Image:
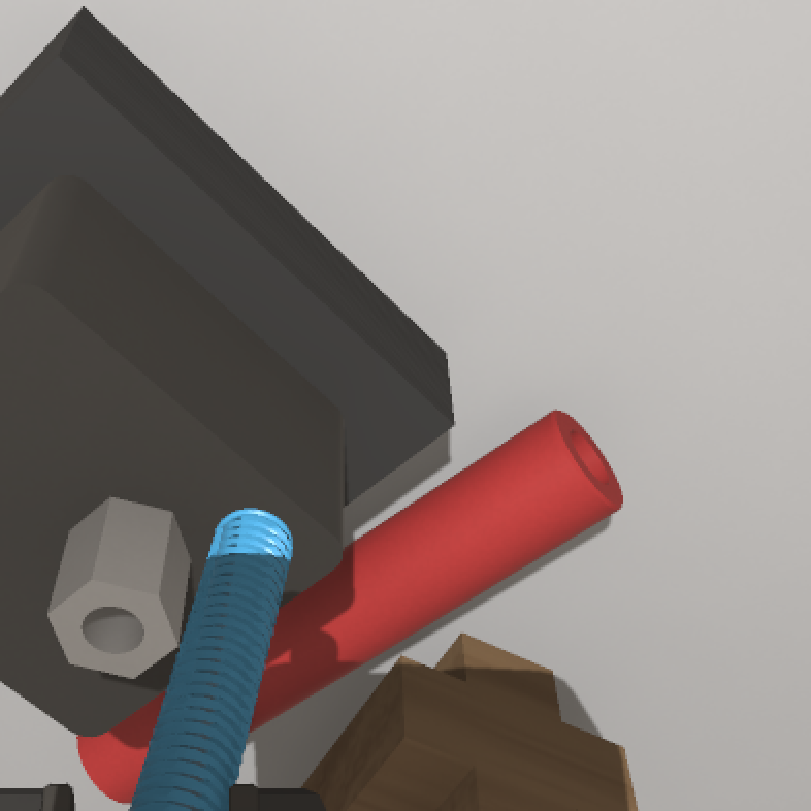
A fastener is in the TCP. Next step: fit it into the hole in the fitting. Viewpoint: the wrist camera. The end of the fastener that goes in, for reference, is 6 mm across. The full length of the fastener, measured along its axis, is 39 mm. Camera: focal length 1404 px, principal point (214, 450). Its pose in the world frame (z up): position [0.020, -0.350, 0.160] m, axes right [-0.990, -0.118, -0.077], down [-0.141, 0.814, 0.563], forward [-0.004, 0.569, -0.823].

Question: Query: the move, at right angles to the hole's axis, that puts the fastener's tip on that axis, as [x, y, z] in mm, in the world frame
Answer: [11.3, 30.1, 0.0]

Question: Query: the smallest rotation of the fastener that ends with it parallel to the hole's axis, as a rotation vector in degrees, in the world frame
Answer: [1, -6, 0]

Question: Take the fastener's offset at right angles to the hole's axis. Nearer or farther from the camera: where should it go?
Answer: farther

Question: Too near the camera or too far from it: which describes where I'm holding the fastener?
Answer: Too near the camera.

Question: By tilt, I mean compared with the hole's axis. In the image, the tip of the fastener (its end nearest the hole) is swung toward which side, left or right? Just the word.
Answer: right

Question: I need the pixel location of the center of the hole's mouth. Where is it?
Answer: (113, 630)

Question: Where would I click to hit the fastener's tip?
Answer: (255, 538)

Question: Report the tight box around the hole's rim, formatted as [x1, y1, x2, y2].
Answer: [81, 606, 144, 653]

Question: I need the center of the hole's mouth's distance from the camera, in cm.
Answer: 14.1 cm

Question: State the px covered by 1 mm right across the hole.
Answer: 10.1

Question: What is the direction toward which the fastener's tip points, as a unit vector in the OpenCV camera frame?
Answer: [0.19, -0.55, 0.81]

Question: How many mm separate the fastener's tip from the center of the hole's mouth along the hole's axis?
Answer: 21 mm

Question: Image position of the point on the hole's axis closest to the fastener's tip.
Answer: (80, 789)

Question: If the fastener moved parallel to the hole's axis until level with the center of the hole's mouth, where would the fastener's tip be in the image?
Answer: (267, 391)
